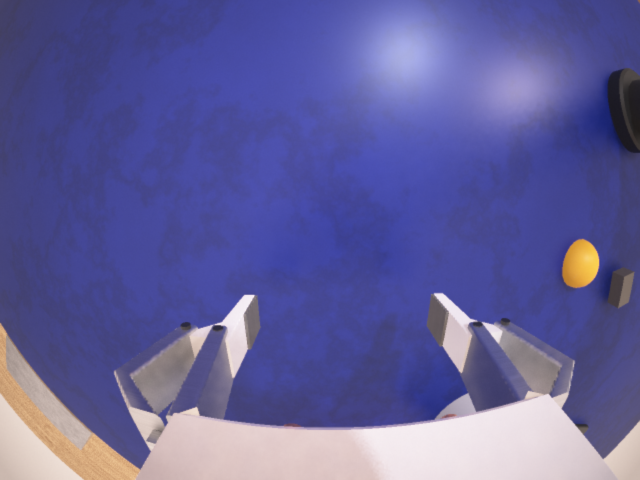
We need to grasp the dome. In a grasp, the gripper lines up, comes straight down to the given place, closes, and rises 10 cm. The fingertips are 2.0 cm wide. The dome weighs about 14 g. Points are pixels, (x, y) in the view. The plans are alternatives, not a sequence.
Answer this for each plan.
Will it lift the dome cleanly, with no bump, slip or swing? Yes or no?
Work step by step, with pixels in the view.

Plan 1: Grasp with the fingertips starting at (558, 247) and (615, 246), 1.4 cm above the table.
Way in: clear.
The fingers overlap it by 0.7 cm from their tips.
They meet a corner or a slope.
That's too steep for friction to hold.
Answer: No

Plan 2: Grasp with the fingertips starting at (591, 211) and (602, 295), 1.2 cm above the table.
Way in: clear.
The fingers overlap it by 0.8 cm from their tips.
They meet a corner or a slope.
That's too steep for friction to hold.
Answer: No
